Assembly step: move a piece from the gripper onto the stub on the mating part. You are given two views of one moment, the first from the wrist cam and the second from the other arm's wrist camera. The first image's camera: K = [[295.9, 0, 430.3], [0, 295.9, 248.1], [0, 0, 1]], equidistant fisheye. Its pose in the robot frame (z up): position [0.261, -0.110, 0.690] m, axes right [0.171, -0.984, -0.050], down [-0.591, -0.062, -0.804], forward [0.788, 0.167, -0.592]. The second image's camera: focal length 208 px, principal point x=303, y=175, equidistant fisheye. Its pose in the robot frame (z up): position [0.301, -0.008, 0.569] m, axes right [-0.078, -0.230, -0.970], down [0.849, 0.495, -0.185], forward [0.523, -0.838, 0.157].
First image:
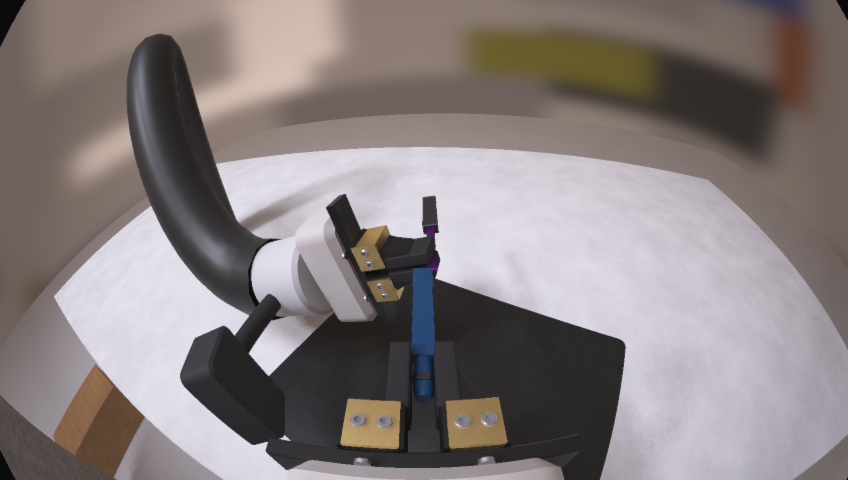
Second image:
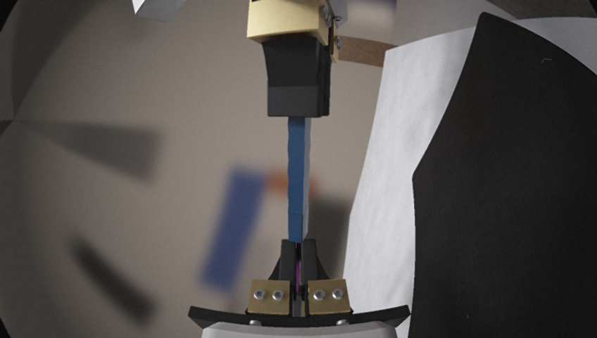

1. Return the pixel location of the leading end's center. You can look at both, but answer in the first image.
x=422, y=273
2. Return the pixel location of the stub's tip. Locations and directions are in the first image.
x=432, y=270
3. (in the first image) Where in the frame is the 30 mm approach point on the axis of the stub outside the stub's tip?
x=433, y=307
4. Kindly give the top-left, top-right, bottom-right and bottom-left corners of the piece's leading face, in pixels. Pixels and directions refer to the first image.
x=413, y=267, x=432, y=267, x=432, y=278, x=413, y=278
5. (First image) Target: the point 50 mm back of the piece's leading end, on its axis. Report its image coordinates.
x=423, y=340
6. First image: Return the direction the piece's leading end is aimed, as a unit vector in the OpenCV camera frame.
[-0.03, -0.51, 0.86]
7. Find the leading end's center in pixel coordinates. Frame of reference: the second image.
x=298, y=236
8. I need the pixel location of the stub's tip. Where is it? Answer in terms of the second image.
x=299, y=232
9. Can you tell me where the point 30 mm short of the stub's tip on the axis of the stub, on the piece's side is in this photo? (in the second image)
x=301, y=180
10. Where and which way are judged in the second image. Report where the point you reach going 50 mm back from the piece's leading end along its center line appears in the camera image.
x=299, y=136
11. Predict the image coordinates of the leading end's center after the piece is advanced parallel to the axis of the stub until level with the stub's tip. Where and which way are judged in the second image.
x=298, y=238
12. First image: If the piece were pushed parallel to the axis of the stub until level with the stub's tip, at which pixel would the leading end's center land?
x=422, y=271
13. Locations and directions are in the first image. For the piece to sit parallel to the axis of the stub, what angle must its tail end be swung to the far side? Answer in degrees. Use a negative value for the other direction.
1.2
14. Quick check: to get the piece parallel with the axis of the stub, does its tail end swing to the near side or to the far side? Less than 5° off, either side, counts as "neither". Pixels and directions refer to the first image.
neither
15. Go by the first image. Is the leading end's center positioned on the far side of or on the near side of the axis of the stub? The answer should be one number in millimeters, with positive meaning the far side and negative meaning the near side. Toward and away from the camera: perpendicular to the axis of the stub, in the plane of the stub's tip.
0.7
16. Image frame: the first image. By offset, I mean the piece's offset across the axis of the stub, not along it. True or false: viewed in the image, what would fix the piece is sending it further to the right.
True
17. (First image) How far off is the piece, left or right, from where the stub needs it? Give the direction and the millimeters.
5.3 mm left
